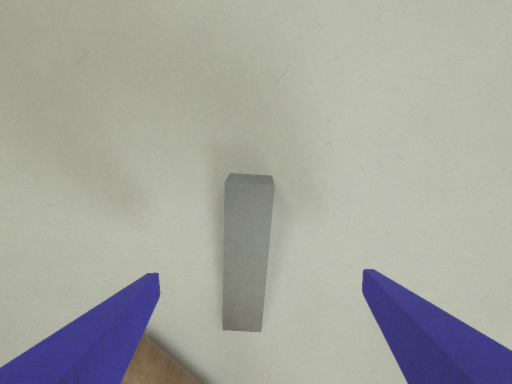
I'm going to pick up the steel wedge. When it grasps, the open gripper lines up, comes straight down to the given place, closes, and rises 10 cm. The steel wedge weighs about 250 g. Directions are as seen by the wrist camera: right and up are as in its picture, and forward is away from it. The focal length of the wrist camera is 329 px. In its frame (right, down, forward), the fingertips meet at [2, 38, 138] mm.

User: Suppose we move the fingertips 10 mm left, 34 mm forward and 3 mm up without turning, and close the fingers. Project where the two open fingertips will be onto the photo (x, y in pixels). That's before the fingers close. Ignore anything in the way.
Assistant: [160, 259] and [322, 256]

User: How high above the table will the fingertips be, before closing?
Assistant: 11 mm

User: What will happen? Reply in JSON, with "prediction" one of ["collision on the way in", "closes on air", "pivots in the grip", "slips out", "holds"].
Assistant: {"prediction": "holds"}

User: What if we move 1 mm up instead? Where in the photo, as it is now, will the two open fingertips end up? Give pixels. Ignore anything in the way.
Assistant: [159, 281] and [362, 277]

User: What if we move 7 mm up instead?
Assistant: [159, 266] and [362, 263]

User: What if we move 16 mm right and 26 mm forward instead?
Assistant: [206, 268] and [377, 266]

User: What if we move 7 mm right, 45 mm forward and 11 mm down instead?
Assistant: [196, 280] and [349, 277]
